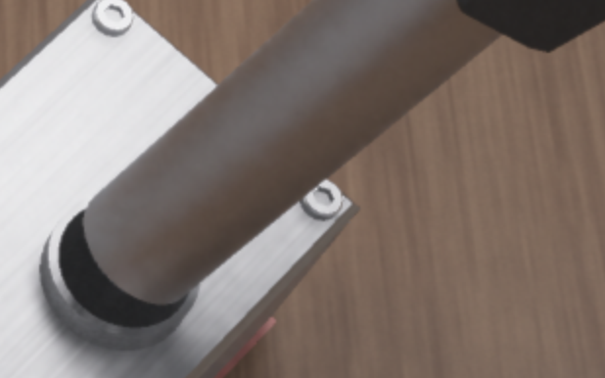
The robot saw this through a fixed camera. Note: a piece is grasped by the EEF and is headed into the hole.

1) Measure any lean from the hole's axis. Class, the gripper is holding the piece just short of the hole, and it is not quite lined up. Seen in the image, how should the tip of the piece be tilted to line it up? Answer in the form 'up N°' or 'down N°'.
up 9°
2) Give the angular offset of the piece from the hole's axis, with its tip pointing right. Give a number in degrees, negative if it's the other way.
-20
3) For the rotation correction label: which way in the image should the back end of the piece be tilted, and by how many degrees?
Left, 20°
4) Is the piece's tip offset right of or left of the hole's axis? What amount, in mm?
0 mm
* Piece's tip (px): (131, 252)
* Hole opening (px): (125, 263)
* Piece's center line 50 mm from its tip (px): (333, 78)
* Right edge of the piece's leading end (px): (174, 265)
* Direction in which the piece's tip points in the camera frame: [-0.47, 0.56, 0.68]
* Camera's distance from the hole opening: 43.1 cm
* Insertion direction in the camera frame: [-0.15, 0.50, 0.86]
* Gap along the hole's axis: 4 mm
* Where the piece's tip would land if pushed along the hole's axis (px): (123, 263)
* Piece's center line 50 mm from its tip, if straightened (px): (231, 105)
